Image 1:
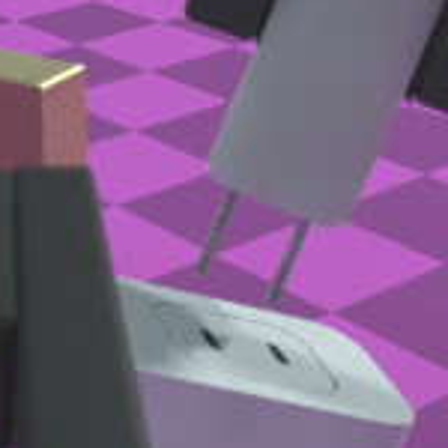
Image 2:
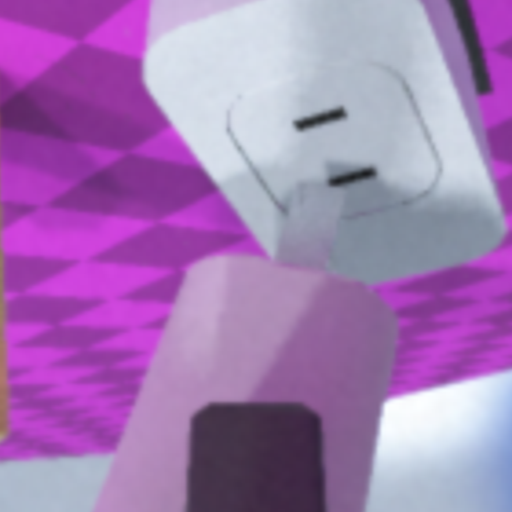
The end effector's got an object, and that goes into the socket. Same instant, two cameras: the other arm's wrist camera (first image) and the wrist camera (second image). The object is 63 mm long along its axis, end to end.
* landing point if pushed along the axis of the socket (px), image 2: [317, 174]
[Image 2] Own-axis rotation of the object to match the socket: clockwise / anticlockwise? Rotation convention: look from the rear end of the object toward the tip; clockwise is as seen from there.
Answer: anticlockwise
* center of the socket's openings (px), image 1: [244, 346]
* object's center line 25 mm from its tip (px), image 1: [291, 153]
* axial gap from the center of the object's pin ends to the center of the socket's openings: 7.7 mm
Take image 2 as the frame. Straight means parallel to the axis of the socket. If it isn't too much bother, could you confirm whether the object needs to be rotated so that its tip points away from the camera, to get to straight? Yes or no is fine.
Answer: No
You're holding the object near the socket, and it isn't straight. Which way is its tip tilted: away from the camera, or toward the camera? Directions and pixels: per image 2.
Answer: away
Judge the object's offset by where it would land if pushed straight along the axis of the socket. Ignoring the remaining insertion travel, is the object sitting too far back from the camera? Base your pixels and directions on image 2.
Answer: Yes.
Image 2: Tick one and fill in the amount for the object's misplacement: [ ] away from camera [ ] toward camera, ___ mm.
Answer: Away from camera, 4.8 mm
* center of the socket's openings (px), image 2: [336, 149]
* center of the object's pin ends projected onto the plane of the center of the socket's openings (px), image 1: [216, 330]
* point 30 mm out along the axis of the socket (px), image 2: [352, 348]
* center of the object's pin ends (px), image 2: [320, 218]
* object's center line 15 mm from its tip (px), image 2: [294, 310]
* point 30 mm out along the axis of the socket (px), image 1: [311, 186]
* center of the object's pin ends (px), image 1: [232, 290]
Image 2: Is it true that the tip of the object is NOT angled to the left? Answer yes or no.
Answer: yes
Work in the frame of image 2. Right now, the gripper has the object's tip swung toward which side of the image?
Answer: Right
